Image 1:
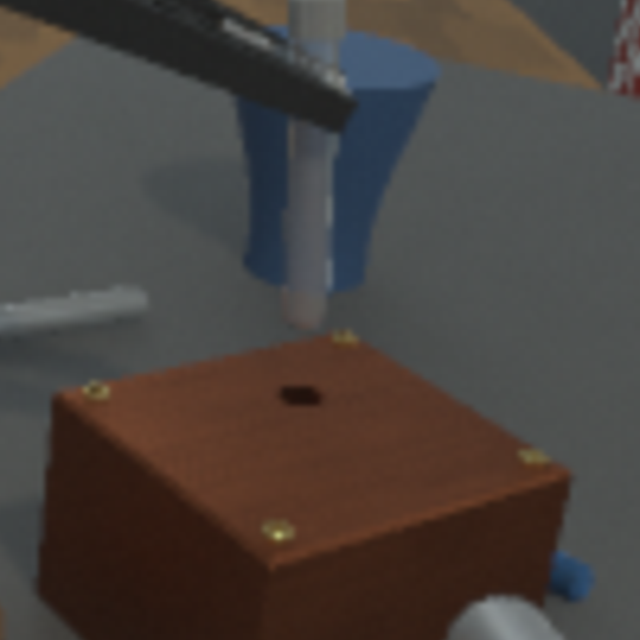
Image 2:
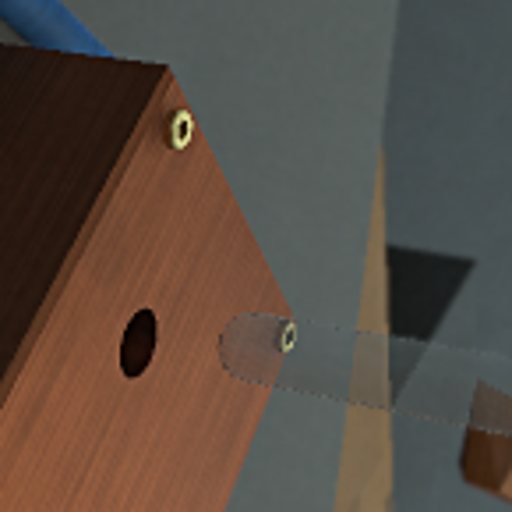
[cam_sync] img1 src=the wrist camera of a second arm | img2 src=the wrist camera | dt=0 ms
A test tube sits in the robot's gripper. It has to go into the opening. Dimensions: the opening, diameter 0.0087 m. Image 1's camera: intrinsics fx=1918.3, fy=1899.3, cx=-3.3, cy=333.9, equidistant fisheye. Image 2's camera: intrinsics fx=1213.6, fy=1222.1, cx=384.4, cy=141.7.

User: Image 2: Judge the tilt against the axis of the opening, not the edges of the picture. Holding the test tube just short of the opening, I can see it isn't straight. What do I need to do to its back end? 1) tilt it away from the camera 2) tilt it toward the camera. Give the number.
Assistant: 1

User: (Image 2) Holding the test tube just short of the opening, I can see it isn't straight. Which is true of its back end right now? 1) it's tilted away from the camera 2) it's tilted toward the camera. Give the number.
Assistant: 2

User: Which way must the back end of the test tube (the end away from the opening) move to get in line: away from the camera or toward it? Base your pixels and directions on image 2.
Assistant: Away from the camera

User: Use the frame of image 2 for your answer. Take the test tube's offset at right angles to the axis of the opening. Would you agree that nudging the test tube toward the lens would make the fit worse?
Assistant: Yes

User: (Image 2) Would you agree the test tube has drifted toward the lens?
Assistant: Yes

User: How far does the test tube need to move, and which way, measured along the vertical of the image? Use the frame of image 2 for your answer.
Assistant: 2.3 mm toward the bottom
